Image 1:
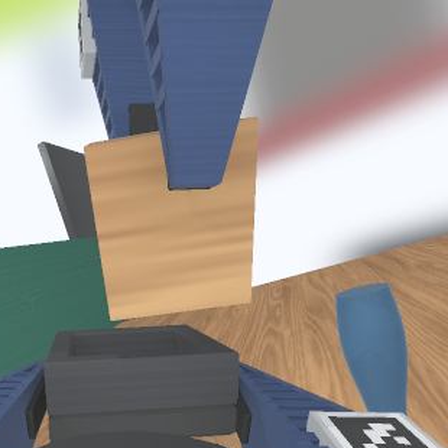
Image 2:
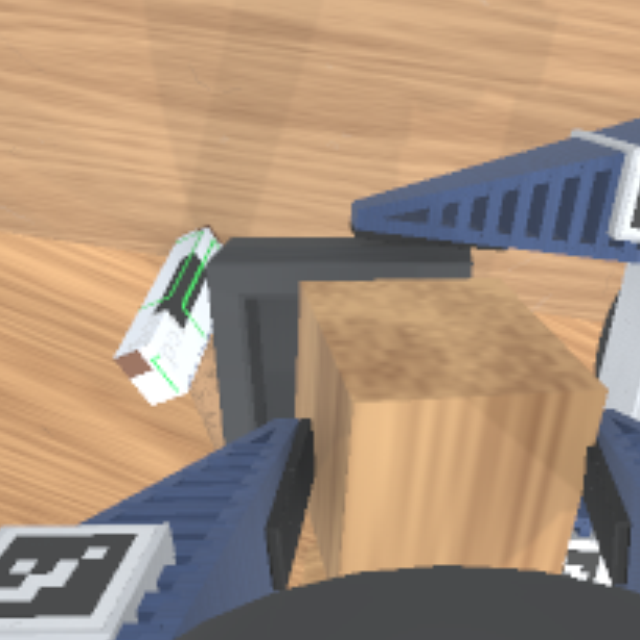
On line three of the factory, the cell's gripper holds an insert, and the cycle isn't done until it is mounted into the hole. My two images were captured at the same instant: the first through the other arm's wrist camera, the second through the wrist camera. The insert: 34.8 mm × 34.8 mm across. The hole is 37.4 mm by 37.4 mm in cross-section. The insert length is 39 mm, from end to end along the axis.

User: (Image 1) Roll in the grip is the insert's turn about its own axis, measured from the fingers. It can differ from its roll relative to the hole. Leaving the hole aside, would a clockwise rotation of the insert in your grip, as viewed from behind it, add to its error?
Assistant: Yes
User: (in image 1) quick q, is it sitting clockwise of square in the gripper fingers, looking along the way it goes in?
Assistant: yes
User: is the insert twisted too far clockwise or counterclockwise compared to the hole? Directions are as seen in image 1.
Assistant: clockwise
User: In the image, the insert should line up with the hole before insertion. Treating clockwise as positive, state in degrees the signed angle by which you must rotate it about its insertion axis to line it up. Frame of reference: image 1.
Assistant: -5°
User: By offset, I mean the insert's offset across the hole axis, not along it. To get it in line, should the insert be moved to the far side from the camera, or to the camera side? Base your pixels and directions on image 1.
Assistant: To the far side from the camera, 9.2 mm.
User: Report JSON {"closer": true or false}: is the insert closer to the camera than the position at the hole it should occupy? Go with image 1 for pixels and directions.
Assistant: {"closer": true}
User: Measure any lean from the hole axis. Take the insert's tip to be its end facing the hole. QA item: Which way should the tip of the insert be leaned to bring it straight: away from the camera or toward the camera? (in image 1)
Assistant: The tip should be leaned 18° toward the camera.
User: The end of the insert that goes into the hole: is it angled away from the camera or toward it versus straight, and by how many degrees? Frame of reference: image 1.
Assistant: Away from the camera, 18°
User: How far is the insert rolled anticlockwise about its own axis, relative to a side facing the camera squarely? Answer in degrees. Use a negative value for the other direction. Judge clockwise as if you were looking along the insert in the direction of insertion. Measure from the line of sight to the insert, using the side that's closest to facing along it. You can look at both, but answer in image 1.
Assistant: 7
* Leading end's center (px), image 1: (169, 287)
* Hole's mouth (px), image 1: (130, 339)
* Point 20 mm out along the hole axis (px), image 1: (128, 277)
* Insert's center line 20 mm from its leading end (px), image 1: (164, 216)
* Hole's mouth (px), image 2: (341, 387)
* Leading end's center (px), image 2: (393, 370)
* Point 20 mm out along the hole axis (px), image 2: (331, 430)
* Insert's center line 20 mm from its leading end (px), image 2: (425, 430)
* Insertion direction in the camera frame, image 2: [0.07, -0.41, 0.91]
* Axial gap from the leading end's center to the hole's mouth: 16.9 mm
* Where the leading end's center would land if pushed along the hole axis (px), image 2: (396, 338)
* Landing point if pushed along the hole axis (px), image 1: (170, 344)
